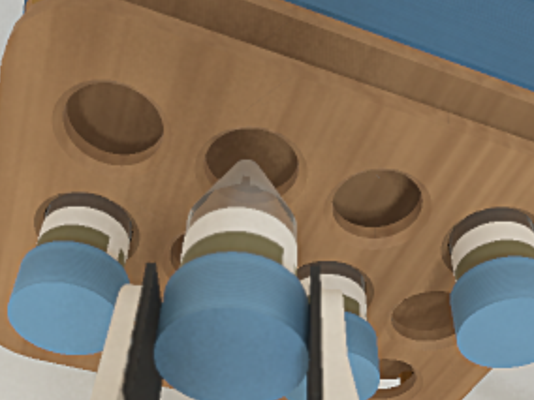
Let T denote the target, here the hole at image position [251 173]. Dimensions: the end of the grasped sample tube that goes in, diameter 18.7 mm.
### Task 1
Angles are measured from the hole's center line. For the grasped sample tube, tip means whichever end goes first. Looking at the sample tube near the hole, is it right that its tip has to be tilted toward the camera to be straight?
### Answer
Yes
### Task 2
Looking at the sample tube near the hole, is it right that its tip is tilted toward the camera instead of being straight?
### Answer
No
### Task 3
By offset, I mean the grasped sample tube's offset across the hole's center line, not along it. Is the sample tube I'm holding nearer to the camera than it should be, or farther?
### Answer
It's nearer than it should be.
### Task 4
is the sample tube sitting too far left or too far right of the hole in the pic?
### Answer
too far left
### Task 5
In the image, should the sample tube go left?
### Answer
No
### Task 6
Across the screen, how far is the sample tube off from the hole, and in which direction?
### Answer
1 mm to the left
